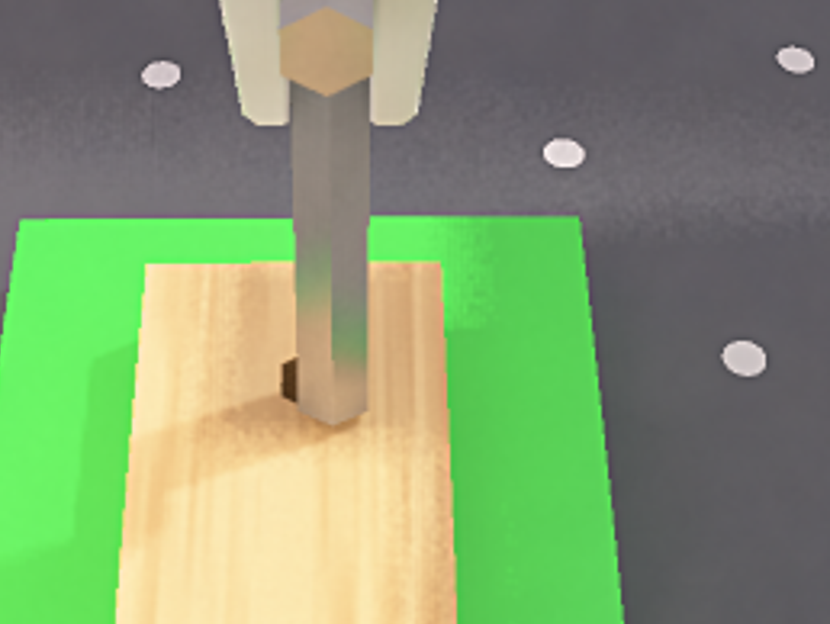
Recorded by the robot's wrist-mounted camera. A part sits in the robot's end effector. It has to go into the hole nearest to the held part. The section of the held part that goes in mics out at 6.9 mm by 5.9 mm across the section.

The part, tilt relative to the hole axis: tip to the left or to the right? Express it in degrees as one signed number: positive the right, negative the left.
0

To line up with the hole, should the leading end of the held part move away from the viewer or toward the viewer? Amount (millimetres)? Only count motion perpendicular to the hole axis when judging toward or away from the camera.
2.8 mm away

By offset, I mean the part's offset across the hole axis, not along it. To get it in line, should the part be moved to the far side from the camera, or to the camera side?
To the far side from the camera, 2.8 mm.

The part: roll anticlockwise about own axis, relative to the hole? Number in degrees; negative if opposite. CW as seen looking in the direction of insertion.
0

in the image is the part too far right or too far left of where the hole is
too far right

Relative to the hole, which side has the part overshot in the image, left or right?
Right

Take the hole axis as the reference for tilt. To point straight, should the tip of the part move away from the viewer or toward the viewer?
away

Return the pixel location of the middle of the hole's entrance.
(316, 380)

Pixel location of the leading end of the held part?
(333, 401)

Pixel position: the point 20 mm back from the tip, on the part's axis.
(331, 220)

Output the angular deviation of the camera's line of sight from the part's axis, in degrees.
46

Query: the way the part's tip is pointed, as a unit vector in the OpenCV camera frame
[0.00, 0.75, 0.66]

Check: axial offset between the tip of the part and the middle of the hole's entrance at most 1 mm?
yes

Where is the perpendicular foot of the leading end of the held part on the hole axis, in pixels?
(316, 376)

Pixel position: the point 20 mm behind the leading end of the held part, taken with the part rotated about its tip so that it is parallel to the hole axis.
(330, 245)

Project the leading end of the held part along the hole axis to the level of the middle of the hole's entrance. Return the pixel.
(333, 405)
